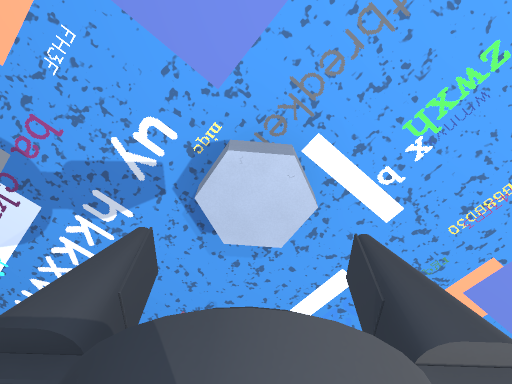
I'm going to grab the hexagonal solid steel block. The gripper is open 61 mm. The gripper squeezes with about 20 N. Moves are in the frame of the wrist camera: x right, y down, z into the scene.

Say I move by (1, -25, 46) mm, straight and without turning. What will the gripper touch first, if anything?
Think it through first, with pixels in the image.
Path of the gripper's tip: (252, 253) to (255, 179)
Height above the table: 80 mm to 28 mm
Nothing is in the way.
Answer: Nothing
